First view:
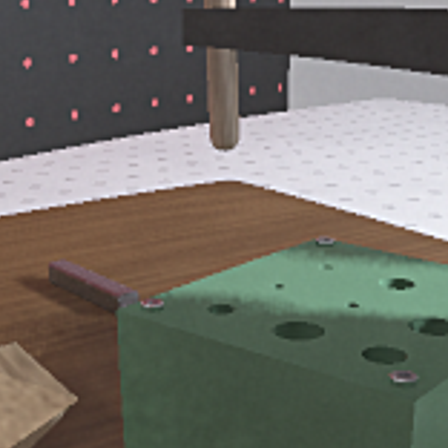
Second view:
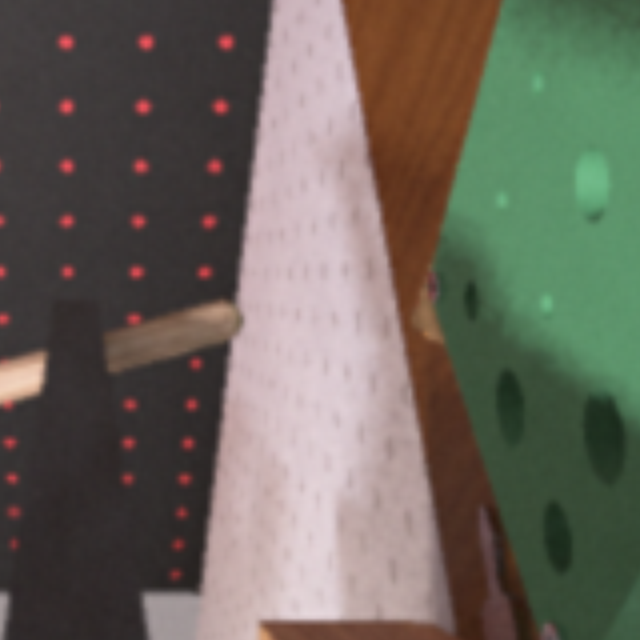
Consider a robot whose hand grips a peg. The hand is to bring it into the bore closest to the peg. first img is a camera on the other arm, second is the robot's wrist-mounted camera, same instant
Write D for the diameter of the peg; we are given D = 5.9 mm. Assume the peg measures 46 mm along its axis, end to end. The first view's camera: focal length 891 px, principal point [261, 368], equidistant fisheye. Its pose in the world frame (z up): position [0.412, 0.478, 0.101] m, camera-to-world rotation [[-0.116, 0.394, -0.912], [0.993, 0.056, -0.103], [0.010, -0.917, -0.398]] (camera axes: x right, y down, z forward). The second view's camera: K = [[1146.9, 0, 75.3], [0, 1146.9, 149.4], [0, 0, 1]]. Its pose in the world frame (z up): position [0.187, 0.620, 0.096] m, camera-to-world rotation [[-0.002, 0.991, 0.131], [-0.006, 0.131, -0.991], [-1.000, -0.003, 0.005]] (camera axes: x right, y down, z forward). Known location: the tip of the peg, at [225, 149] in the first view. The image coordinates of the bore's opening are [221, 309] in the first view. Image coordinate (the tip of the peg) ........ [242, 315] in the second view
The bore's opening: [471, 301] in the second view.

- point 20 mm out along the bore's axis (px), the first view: [221, 219]
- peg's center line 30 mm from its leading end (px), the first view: [220, 7]
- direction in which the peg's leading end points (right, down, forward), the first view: [0.01, 0.77, 0.64]
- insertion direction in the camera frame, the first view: [-0.01, 0.92, 0.40]
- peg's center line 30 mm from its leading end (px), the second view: [52, 368]
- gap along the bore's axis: 35.0 mm
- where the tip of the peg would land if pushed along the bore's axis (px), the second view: [473, 316]
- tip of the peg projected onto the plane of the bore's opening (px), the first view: [225, 312]

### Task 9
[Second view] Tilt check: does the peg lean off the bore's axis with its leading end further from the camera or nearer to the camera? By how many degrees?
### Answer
nearer, 4°

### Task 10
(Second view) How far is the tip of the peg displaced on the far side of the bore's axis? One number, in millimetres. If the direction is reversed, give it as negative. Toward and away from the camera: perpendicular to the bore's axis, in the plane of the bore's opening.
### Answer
-0.6

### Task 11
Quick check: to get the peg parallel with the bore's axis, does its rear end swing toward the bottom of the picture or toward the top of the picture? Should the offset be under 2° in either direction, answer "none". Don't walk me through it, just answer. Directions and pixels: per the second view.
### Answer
up

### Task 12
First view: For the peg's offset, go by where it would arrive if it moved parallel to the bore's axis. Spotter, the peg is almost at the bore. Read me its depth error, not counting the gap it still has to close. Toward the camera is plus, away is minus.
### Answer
+2.1 mm

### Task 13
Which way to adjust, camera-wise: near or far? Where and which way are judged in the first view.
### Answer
Far.
